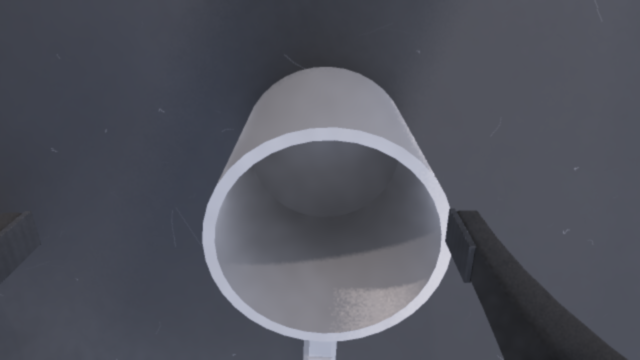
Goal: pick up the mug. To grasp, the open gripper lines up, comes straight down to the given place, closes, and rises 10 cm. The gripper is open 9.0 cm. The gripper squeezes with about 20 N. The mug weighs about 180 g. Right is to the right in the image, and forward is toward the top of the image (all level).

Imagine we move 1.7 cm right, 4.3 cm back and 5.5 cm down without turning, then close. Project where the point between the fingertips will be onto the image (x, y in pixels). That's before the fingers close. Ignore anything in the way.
(320, 249)

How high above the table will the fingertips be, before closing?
5.1 cm

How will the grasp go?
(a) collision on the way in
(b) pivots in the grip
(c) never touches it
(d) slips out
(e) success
e
